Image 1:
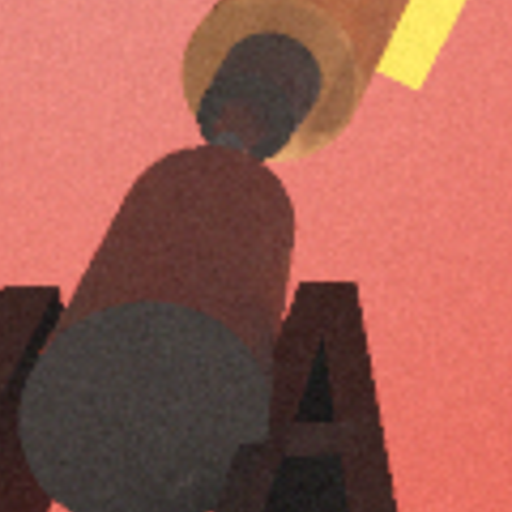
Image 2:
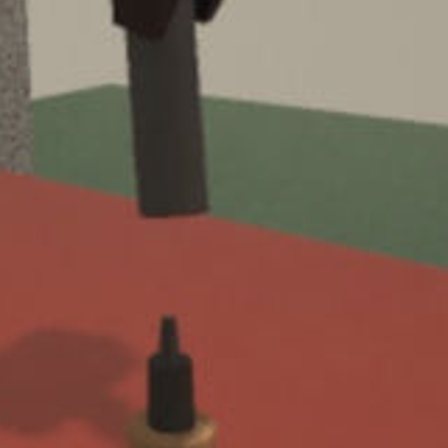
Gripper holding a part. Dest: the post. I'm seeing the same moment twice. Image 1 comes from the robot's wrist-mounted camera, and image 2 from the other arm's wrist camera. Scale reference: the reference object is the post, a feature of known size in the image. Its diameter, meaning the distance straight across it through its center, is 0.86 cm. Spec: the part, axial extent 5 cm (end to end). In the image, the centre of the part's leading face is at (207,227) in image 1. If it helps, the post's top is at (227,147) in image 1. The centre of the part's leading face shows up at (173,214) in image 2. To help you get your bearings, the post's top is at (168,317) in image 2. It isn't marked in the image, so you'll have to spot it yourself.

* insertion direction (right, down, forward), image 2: [0.05, 0.98, 0.18]
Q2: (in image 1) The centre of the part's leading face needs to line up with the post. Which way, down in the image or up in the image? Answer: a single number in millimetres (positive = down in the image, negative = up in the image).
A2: -0.5
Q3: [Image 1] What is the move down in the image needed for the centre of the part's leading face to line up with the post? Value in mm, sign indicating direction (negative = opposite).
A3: -0.5
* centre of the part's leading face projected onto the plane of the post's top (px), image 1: (253,152)
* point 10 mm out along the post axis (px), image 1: (201,188)
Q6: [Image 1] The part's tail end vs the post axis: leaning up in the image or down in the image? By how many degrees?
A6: up, 8°
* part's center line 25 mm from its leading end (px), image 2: (162,67)
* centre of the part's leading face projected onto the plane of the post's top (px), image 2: (176,313)
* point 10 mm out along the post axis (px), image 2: (167,261)
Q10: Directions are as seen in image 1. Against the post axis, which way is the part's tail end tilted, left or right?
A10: right
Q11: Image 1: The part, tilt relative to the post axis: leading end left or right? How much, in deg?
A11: left, 8°
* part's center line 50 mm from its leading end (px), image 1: (146,417)
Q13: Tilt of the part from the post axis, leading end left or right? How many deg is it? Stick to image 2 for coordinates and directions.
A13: right, 3°
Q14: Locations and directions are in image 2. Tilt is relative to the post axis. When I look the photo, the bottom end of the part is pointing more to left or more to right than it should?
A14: right
